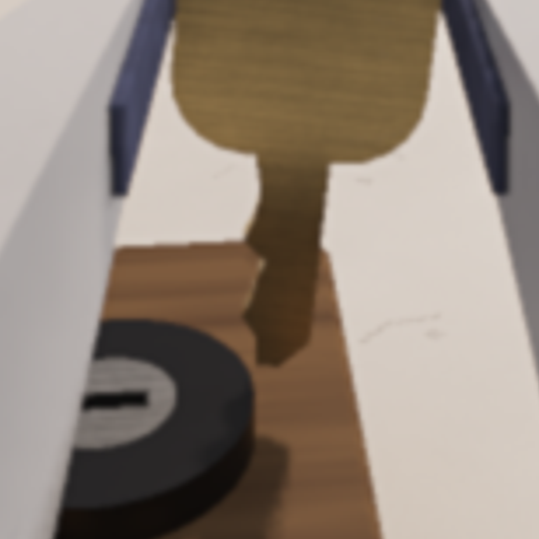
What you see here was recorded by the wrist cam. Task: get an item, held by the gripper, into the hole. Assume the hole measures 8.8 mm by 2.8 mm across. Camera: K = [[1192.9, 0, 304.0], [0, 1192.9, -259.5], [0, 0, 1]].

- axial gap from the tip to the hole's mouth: 1.8 mm

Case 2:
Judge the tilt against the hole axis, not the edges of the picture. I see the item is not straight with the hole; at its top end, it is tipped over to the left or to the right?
It is tipped to the right.

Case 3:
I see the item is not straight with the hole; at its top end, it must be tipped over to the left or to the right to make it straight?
It must be tipped to the left.

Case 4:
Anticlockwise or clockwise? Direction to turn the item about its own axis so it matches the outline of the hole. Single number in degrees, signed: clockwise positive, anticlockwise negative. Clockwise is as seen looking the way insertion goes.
-4

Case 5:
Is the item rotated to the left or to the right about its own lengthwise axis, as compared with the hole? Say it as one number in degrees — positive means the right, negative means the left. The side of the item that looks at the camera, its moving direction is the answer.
-4

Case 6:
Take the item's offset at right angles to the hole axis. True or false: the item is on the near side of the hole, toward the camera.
False

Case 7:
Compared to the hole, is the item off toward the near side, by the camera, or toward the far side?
Toward the far side, 1.7 mm.
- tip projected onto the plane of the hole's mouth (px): x=267, y=377

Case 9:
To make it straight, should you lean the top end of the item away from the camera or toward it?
away

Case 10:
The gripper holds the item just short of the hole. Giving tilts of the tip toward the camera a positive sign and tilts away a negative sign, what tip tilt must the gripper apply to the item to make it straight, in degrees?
+6°
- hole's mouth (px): x=103, y=401
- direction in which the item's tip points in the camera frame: [-0.11, 0.98, 0.16]
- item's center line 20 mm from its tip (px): x=288, y=175
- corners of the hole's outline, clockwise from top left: x=60, y=395, x=149, y=389, x=148, y=407, x=56, y=412

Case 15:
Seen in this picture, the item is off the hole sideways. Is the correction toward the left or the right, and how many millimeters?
Toward the left, 16.2 mm
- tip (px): x=267, y=359
